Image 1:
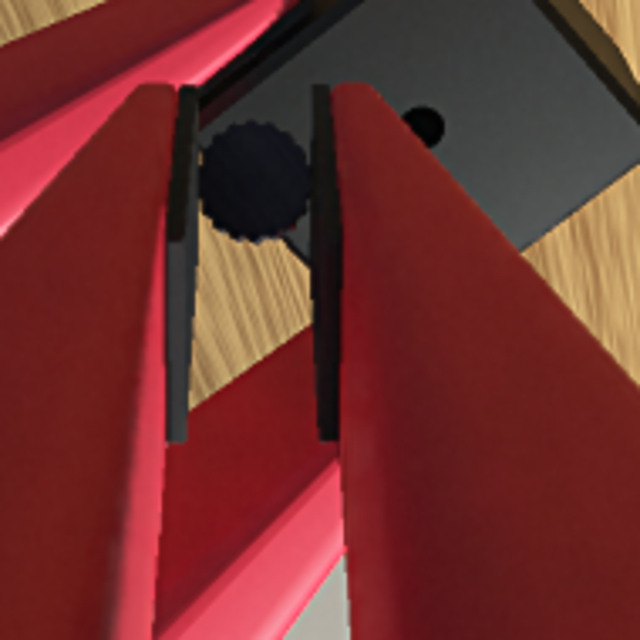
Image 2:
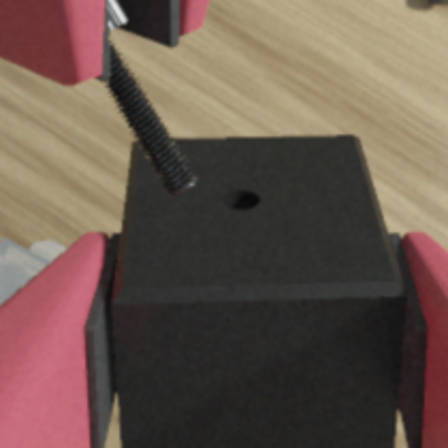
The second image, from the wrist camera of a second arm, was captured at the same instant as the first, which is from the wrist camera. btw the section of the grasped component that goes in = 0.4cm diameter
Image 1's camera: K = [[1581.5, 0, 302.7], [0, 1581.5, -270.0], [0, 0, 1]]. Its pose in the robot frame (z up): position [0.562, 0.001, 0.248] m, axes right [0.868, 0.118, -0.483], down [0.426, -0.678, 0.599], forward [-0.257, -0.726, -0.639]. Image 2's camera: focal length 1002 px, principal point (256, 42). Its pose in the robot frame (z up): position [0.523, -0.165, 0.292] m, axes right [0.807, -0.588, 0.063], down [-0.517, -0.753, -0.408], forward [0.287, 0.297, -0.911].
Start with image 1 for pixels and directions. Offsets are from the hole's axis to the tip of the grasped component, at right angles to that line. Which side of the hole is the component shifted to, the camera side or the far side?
The far side, 1.1 mm.
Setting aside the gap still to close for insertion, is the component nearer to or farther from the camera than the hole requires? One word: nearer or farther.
farther
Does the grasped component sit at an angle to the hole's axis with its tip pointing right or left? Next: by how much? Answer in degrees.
right, 2 deg
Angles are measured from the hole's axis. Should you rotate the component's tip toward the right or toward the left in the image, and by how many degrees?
Toward the left, 2°
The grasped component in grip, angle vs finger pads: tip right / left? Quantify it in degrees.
right, 6 deg
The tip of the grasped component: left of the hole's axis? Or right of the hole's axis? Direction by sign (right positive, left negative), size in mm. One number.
-14.8
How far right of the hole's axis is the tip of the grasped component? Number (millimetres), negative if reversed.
-14.8
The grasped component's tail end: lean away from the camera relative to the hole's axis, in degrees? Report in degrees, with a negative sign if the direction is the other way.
-35
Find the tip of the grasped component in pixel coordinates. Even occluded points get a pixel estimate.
(278, 206)
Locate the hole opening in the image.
(421, 128)
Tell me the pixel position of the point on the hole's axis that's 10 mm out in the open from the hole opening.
(432, 176)
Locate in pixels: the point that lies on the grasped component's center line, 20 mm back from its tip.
(256, 184)
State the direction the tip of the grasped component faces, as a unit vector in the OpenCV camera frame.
[0.08, 0.37, 0.93]
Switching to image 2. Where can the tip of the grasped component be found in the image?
(183, 187)
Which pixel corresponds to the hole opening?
(241, 199)
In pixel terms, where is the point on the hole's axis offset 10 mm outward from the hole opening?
(242, 132)
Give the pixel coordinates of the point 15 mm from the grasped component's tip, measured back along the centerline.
(116, 75)
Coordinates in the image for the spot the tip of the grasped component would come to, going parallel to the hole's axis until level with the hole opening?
(185, 260)
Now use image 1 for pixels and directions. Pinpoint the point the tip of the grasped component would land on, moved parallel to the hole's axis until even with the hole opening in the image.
(277, 155)
